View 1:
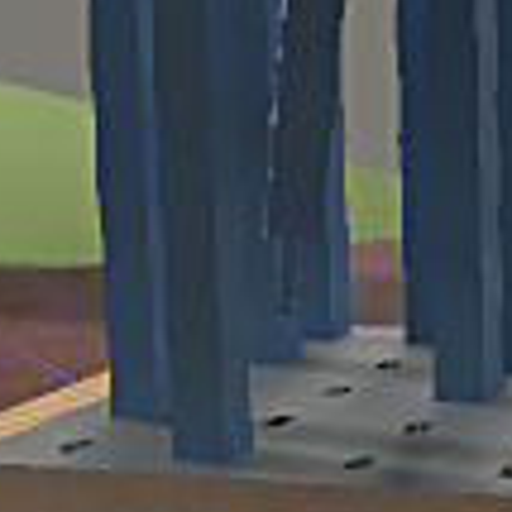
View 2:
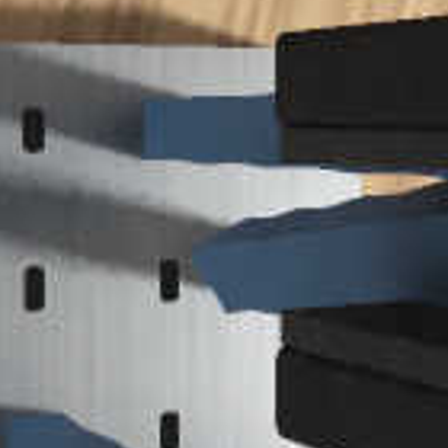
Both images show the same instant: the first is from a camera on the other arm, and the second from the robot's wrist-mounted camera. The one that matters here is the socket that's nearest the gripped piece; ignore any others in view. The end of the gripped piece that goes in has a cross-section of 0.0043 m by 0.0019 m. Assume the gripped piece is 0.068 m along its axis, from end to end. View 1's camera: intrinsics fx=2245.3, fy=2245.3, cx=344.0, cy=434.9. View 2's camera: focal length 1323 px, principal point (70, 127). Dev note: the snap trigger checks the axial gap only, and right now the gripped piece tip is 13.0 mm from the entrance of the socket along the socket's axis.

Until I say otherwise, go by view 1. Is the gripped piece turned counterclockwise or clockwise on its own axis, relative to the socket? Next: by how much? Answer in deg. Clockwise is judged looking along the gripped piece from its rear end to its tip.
counterclockwise, 26°
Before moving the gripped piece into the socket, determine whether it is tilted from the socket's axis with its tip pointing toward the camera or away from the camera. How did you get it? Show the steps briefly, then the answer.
If it were straight, the gripped piece would be seen about 81° from end-on
It's seen about 69° from end-on
Its rear end leans 81 - 69 = 12° toward the camera, so its tip points away from the camera
Answer: away
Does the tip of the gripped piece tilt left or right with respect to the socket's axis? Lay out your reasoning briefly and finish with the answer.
Tip at (285, 308)
30 mm back along its center line: (310, 31)
If it were straight, that would be at (274, 21)
The difference has a component of 34.8 px right
At about 9.77 px/mm, that's 34.8 / 9.77 = 3.6 mm
Its rear end leans asin(3.6 / 30) = 7° that way, so its tip points left
Answer: left
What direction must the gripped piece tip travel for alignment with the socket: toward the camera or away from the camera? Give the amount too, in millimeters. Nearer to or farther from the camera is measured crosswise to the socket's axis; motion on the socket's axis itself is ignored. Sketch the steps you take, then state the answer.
View 1: tip at (285, 308), socket at (279, 420)
View 2: tip at (206, 268), socket at (169, 280)
Let g be the gap along the axis, d the offset away from view 1's camera, and s the offset to the right in view 1
s ≈ 1.1 mm
In view 1 it looks 12.0 mm out along the axis: 0.98 g + 0.21 d = 12.0
In view 2 it looks -2.1 mm across the axis (down is positive): 0.78 d + 0.63 s = -2.1
Solving: g = 13.0 mm, d = -3.6 mm
Answer: away, 3.6 mm
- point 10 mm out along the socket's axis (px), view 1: (275, 330)
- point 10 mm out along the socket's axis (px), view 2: (213, 291)
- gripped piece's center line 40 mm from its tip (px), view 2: (377, 252)
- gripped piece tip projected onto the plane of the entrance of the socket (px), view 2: (149, 256)
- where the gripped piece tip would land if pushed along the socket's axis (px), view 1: (290, 427)
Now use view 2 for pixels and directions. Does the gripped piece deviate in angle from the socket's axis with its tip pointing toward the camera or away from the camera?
away
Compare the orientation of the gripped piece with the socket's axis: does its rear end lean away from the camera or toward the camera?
toward
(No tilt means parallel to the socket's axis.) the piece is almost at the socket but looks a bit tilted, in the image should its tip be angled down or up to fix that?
its tip should be angled up.
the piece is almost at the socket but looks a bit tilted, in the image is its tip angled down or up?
its tip is angled down.
